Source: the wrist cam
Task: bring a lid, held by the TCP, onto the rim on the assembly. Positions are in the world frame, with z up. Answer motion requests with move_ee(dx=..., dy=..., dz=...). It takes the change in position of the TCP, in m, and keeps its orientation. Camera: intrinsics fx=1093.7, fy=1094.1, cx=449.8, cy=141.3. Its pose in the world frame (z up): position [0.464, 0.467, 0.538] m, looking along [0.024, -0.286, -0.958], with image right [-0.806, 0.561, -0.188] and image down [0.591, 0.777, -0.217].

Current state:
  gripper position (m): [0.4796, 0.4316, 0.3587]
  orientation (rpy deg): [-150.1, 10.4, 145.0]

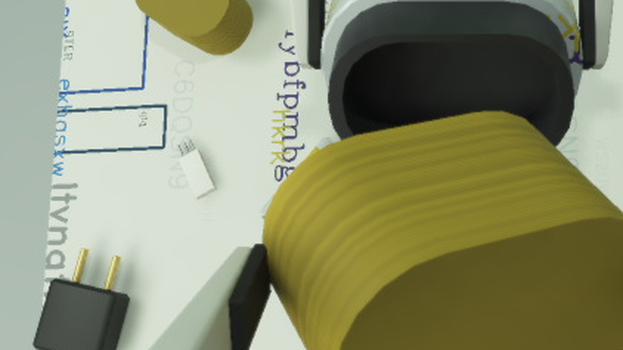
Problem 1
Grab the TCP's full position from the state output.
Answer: [0.4796, 0.4316, 0.3587]
